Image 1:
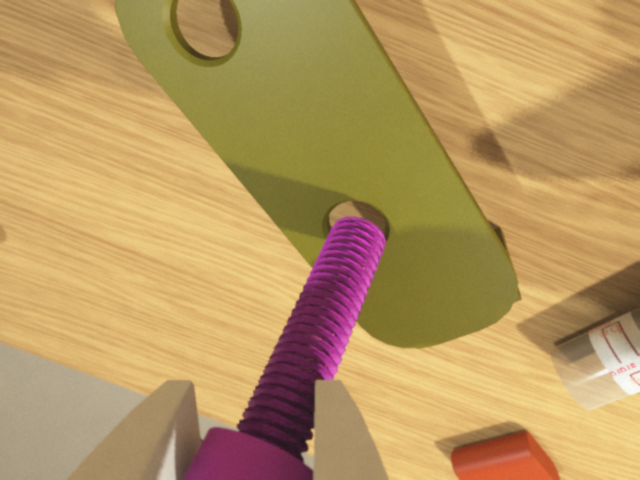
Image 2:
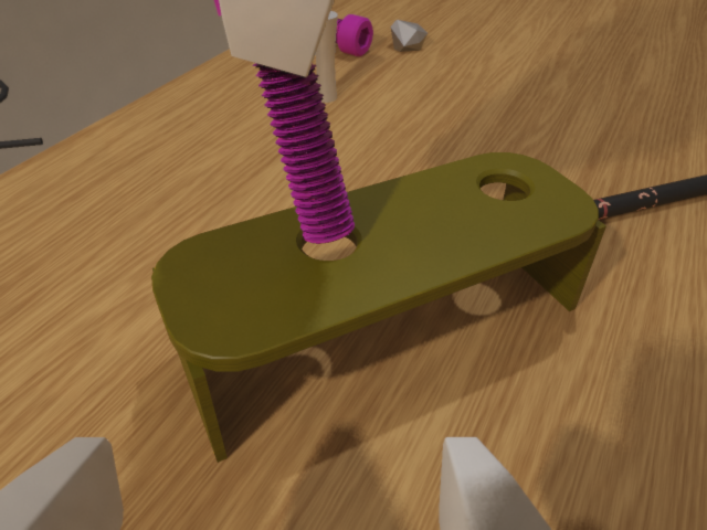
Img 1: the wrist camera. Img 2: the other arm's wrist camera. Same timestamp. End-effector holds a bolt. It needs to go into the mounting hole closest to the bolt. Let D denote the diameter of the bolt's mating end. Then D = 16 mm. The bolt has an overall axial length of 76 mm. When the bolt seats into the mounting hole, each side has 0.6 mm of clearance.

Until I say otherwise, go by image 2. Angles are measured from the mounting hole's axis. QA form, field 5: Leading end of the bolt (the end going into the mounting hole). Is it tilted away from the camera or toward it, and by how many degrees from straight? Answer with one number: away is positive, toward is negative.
-14°
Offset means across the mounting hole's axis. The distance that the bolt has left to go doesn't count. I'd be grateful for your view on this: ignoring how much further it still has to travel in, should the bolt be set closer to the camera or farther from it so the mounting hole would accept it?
farther
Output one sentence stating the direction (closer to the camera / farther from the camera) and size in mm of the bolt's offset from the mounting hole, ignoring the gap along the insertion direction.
The bolt is 1.6 mm closer to the camera.
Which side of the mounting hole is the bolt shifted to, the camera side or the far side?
The camera side, 1.6 mm.
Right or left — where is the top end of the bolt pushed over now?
It is pushed over to the left.
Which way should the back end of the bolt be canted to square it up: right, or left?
It should be canted right.
